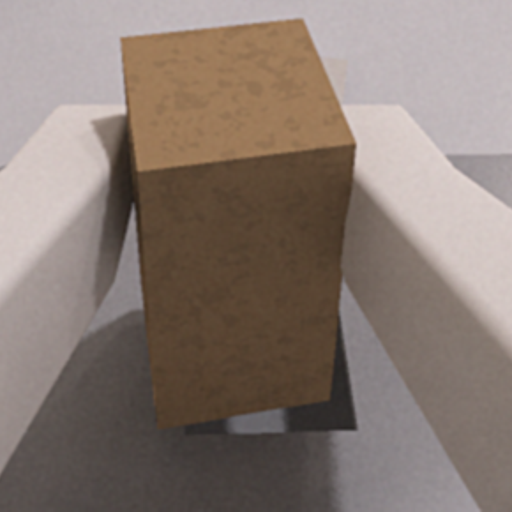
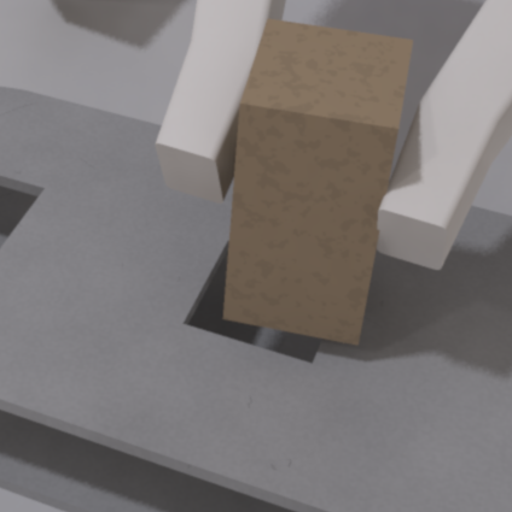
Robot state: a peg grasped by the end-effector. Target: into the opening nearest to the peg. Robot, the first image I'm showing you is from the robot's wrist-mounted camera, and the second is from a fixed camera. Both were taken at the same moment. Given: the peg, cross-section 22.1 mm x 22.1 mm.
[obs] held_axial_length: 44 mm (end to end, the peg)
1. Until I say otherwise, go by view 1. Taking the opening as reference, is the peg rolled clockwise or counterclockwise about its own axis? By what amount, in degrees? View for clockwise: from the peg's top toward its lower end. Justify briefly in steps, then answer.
Across its lower end, its midline runs from (148, 351) to (308, 326)
Matched to the opening, that would run from (148, 341) to (310, 336)
So it's rolled about 8° counterclockwise
=> Counterclockwise, 8°
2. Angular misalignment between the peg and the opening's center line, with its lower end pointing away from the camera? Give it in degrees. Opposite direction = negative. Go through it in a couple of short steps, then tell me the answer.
Lower end at (229, 338)
30 mm back along its center line: (229, 181)
If it were straight, that would be at (231, 184)
The difference has a component of 2.9 px away from the camera
At about 6.35 px/mm, that's 2.9 / 6.35 = 0.5 mm
Its top leans asin(0.5 / 30) = 1° that way, so its lower end points toward the camera
=> -1
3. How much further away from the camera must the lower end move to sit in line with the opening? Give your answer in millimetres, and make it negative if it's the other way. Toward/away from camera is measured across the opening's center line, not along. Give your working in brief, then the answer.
View 1: lower end at (229, 338), opening at (265, 353)
View 2: lower end at (300, 284), opening at (268, 298)
Let g be the gap along the axis, d the offset away from view 1's camera, and s the offset to the right in view 1
s ≈ -5.1 mm
In view 1 it looks 1.5 mm out along the axis: 0.55 g + 0.83 d + 0.03 s = 1.5
In view 2 it looks 2.9 mm out along the axis: 0.71 g - 0.67 d + 0.23 s = 2.9
Solving: g = 4.7 mm, d = -1.1 mm
=> +1.1
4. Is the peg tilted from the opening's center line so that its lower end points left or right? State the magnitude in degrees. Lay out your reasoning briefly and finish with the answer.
Lower end at (229, 338)
30 mm back along its center line: (229, 181)
If it were straight, that would be at (231, 184)
The difference has a component of 2.7 px left
At about 8.5 px/mm, that's 2.7 / 8.5 = 0.3 mm
Its top leans asin(0.3 / 30) = 1° that way, so its lower end points right
=> Right, 1°
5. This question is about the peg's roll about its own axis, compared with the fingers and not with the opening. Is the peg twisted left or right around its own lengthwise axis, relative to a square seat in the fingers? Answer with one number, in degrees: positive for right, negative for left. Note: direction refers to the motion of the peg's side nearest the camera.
+10
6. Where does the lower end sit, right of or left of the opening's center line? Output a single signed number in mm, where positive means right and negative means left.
-5.1
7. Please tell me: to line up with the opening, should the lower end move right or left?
Right
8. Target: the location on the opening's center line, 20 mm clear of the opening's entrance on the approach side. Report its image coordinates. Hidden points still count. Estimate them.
(270, 260)
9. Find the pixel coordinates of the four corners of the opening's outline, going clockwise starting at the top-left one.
(185, 287), (335, 284), (358, 430), (184, 435)
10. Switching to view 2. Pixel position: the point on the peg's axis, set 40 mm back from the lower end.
(326, 94)
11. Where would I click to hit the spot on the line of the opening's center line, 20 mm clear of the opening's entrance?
(277, 211)
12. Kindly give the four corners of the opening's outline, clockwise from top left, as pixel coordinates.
(228, 240), (349, 274), (312, 363), (182, 323)
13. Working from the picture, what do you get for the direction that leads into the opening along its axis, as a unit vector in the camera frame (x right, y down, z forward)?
[0.00, 0.76, 0.65]
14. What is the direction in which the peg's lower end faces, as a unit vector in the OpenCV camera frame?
[0.00, 0.75, 0.66]
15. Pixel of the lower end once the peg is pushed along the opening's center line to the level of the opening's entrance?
(298, 304)
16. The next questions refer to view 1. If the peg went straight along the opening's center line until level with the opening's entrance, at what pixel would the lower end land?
(229, 359)
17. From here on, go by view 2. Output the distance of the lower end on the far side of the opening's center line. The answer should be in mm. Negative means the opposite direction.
-0.5
